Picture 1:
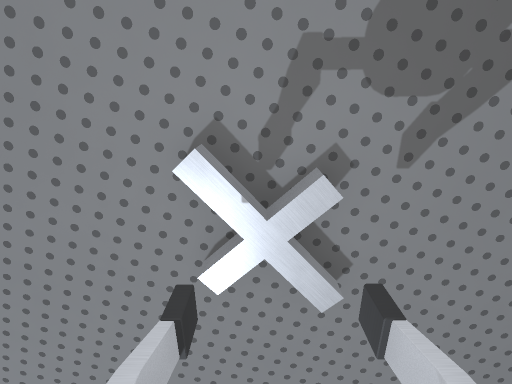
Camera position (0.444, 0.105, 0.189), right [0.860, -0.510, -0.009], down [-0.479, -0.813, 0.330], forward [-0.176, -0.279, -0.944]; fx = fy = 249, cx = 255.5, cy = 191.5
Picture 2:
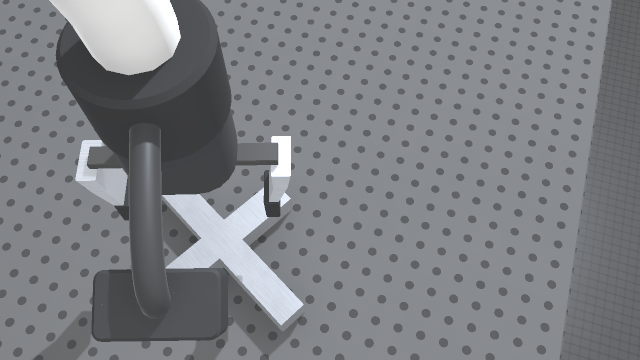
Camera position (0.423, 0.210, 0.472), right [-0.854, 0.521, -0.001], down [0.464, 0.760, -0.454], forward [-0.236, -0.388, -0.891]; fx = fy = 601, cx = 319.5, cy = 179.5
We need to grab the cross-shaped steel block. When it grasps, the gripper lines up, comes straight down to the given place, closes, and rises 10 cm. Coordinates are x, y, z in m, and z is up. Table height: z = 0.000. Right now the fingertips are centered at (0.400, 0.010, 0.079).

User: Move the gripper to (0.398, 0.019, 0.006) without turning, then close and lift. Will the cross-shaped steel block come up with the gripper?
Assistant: Yes

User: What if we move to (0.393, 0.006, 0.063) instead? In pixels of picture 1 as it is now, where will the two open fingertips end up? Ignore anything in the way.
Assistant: (197, 293) and (343, 292)

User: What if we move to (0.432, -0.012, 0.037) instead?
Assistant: (264, 262) and (392, 262)

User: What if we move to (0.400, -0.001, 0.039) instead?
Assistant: (218, 272) and (345, 272)

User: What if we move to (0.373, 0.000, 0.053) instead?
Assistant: (181, 301) and (314, 301)
